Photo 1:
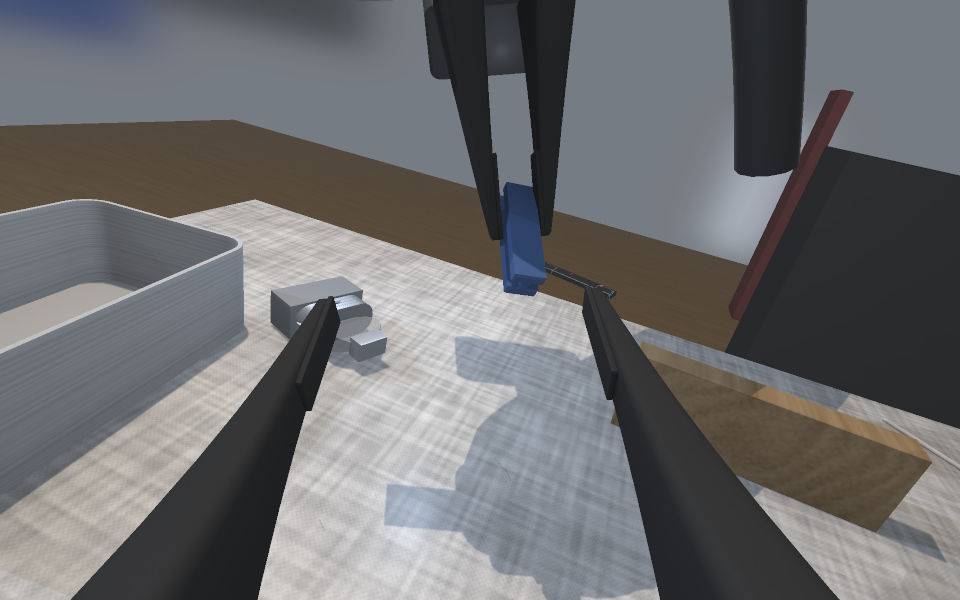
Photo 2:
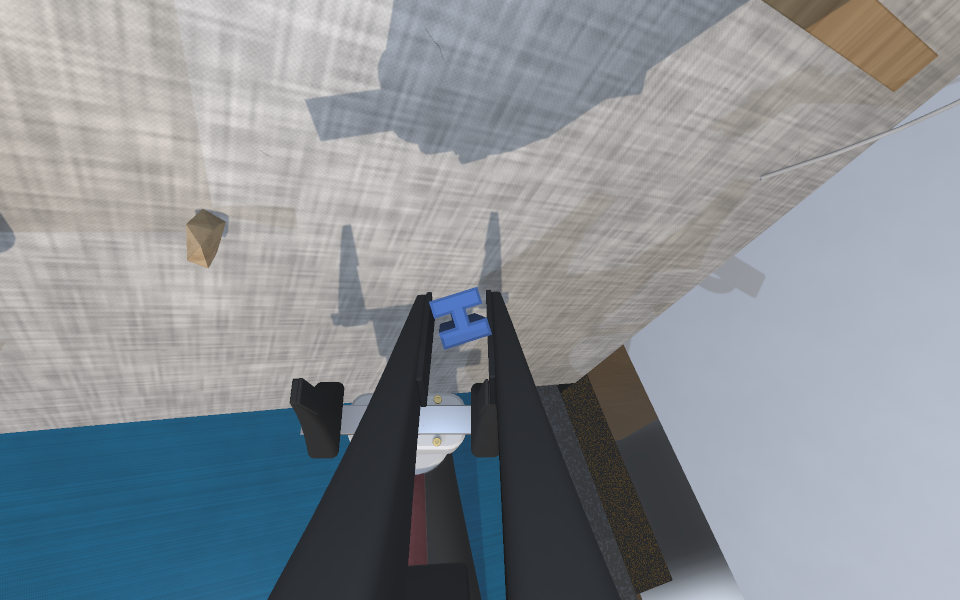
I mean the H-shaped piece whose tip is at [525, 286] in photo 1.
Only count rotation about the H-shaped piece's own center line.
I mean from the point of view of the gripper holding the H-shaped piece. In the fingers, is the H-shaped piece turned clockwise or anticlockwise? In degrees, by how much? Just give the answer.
15 degrees anticlockwise
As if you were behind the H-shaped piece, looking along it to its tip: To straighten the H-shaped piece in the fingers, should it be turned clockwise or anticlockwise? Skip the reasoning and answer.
Clockwise
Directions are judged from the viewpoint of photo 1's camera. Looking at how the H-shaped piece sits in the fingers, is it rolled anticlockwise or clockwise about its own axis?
Clockwise
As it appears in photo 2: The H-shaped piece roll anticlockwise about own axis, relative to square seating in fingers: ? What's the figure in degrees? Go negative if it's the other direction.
15
